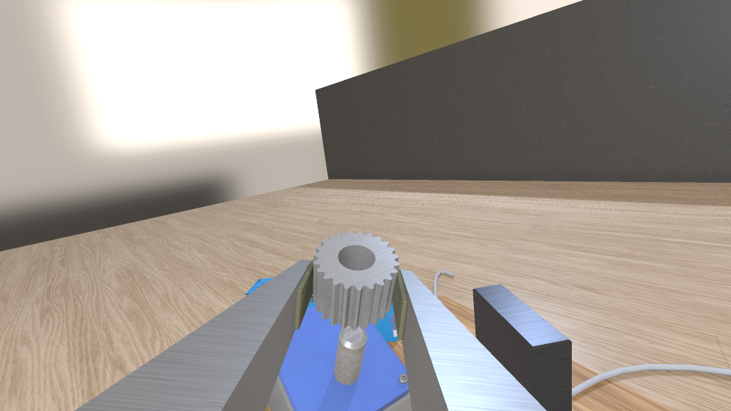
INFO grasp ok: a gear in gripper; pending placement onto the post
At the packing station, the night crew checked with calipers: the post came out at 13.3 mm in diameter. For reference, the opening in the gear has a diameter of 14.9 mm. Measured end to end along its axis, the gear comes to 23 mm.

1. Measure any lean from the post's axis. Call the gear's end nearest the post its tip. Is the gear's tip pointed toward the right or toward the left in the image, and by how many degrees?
Toward the right, 2°

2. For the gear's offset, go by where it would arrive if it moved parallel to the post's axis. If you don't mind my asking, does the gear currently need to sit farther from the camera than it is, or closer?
closer

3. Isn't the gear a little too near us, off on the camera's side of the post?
No

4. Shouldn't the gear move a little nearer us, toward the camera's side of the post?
Yes

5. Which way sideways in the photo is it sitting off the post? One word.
left

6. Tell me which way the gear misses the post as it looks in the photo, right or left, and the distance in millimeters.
Left, 3.2 millimeters
